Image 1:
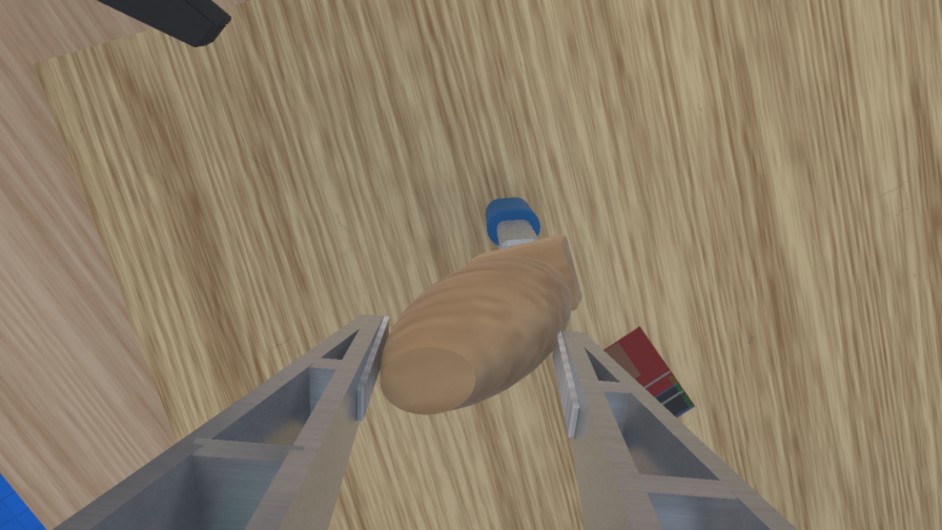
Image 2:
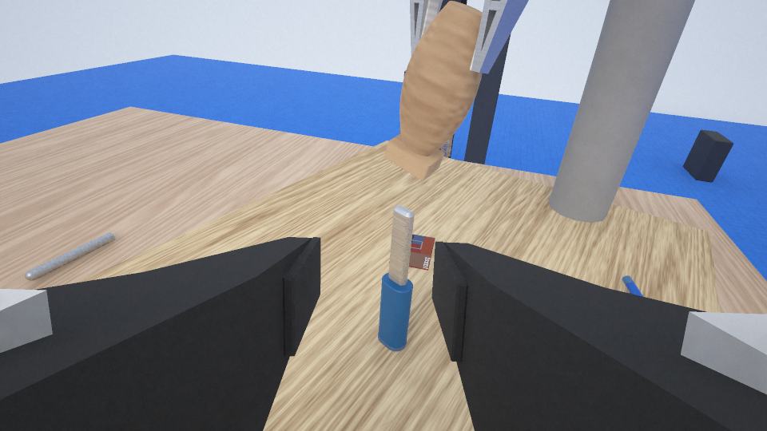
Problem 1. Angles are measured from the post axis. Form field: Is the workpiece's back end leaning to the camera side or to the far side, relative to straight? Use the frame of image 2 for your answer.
The back end leans 11° to the camera side.
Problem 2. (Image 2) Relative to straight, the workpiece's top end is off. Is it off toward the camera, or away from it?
toward
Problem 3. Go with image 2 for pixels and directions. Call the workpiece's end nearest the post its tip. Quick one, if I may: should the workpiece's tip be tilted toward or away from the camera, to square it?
Toward
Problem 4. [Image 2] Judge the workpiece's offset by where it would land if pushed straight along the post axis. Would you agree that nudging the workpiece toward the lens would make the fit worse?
No
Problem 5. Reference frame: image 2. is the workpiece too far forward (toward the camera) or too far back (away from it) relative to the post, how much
too far back, 2 mm
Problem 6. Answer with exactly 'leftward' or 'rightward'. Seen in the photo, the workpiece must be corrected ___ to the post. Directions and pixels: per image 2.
leftward
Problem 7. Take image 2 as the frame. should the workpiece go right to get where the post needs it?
no
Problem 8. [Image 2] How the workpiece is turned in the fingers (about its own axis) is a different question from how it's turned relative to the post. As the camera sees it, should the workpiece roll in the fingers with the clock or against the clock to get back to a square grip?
with the clock
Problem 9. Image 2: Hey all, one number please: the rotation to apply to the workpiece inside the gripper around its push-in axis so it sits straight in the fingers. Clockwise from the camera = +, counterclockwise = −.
21°
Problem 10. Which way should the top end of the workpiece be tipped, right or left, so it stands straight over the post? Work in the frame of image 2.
It should be tipped left.
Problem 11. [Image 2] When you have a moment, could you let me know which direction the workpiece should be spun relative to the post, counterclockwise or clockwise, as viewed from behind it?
Clockwise
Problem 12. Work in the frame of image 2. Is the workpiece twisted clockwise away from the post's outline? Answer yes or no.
No
